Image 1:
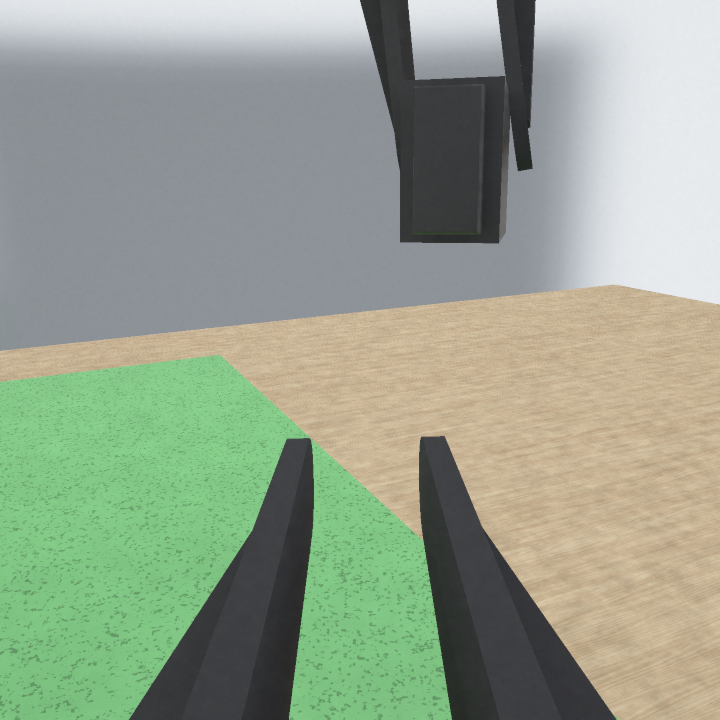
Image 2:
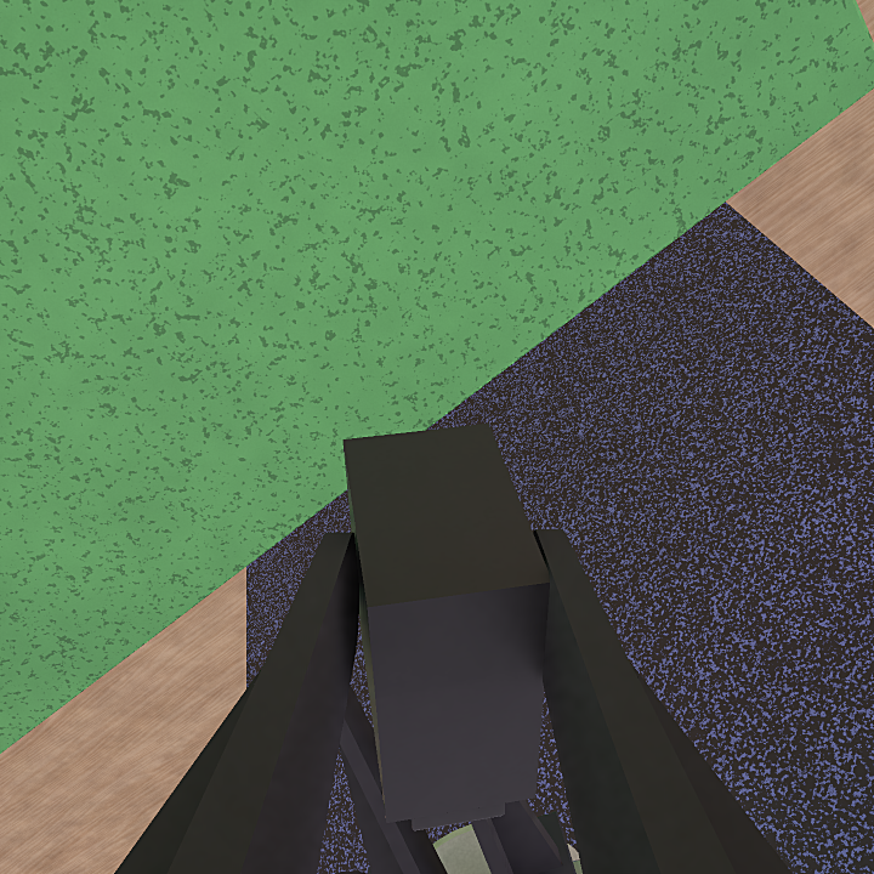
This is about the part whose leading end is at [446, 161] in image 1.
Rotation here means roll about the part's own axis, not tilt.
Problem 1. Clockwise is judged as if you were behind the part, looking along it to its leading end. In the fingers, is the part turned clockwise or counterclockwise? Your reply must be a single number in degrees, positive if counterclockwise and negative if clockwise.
9.6
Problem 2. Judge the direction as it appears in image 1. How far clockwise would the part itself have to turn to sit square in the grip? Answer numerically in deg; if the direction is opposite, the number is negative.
-9.6
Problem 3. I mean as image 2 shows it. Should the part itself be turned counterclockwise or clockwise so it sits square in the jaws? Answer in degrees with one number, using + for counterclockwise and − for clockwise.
-9.6
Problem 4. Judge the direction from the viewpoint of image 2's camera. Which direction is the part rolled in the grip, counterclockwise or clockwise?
Counterclockwise
